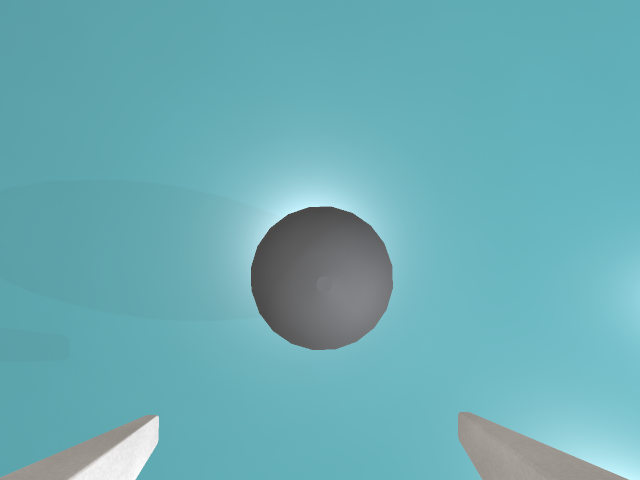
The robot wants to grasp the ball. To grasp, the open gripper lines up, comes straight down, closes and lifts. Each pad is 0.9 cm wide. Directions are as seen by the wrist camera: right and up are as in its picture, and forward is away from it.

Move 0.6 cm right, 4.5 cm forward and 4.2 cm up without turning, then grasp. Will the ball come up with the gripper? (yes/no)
yes
